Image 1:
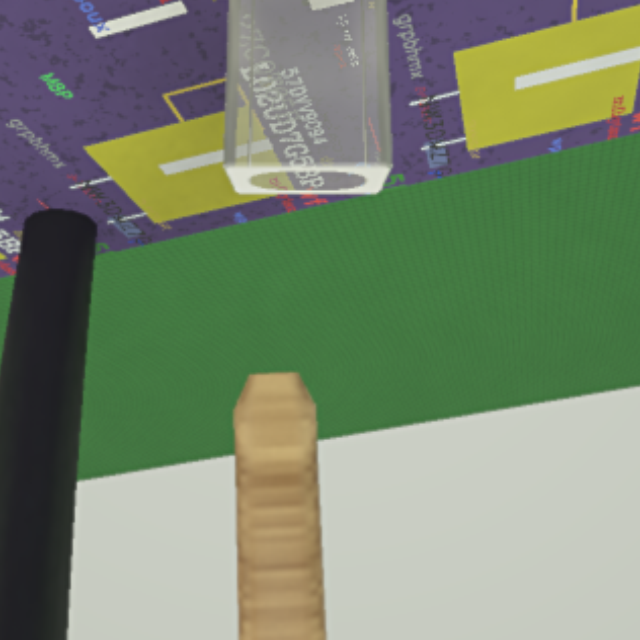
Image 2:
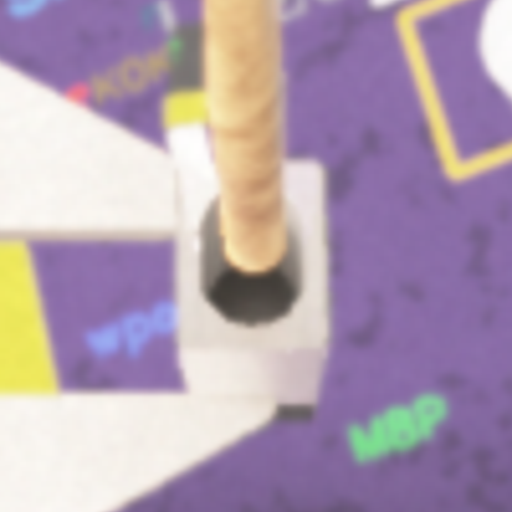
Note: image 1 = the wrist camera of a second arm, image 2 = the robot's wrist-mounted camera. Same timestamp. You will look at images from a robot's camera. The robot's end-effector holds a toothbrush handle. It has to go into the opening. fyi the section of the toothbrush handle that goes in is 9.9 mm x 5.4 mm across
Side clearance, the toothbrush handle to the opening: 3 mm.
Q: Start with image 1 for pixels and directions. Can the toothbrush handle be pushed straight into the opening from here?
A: No. Tilt the toothbrush handle's rear end 2.7° left, pivoting on its leading end. Move the toothbrush handle 4.2 mm right. Then push it straight in.
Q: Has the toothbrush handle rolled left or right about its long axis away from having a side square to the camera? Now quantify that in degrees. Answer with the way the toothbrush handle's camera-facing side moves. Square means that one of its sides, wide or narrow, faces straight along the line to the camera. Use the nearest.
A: Left, 2.8°
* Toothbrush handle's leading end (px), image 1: x=273, y=373
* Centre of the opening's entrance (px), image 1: x=307, y=181
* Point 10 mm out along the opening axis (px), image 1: x=307, y=257
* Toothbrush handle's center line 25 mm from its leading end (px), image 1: x=281, y=605
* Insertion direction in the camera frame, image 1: [0.00, -0.97, 0.26]
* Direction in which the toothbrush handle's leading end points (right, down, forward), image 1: [-0.05, -0.96, 0.28]
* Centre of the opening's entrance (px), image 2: x=251, y=254
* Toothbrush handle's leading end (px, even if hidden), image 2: x=255, y=232
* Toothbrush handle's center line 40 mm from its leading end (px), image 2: x=244, y=57
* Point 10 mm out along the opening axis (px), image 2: x=251, y=229
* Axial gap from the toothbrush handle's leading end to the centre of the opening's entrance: 24.2 mm
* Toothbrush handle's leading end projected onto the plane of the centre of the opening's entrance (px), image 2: x=255, y=292
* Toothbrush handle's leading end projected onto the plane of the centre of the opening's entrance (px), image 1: x=276, y=181
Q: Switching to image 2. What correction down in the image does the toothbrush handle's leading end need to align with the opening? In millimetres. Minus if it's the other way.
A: -4.2
